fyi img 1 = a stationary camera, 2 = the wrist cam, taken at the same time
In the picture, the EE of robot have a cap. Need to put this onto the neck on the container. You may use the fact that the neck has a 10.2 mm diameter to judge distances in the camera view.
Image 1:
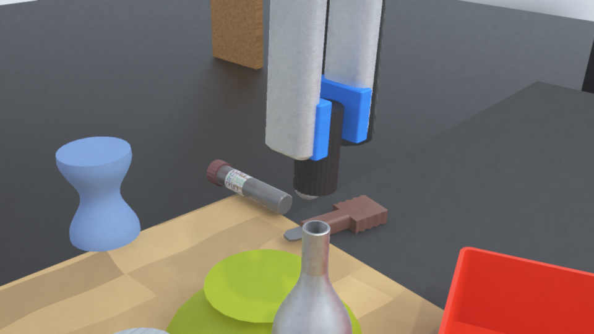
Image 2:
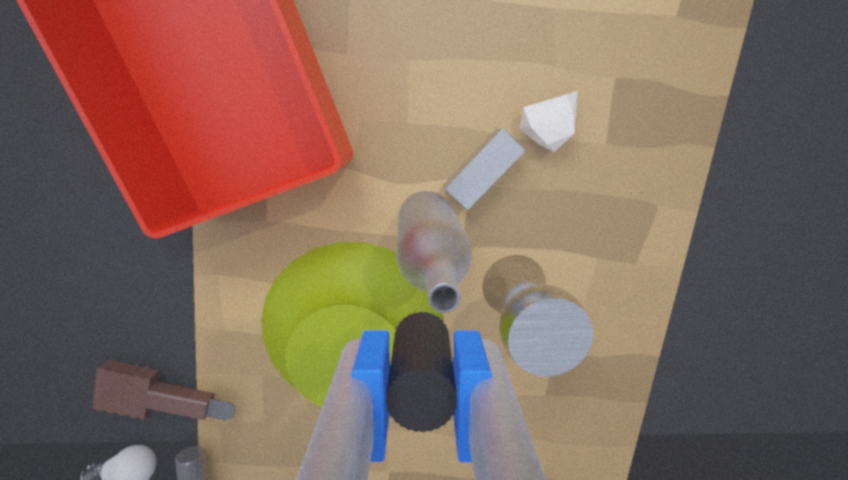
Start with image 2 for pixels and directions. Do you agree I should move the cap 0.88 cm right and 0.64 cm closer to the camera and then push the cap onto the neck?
No. Tilt the cap's back end 2° right, pivoting on its leading end. Then make that move, and push it straight on.
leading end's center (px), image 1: (314, 186)
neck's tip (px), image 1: (316, 227)
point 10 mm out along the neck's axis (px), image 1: (317, 203)
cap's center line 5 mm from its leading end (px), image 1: (315, 174)
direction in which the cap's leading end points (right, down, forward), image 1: [-0.05, 0.90, 0.43]
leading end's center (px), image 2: (421, 337)
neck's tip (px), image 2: (444, 298)
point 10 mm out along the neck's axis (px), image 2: (447, 311)
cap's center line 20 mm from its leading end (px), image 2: (421, 373)
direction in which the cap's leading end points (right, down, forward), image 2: [0.00, -0.24, 0.97]
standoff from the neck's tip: 1.12 cm
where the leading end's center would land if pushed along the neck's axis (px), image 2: (420, 320)
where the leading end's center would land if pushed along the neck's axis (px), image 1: (313, 212)

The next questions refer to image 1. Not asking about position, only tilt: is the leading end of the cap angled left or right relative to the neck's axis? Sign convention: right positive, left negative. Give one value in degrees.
-2
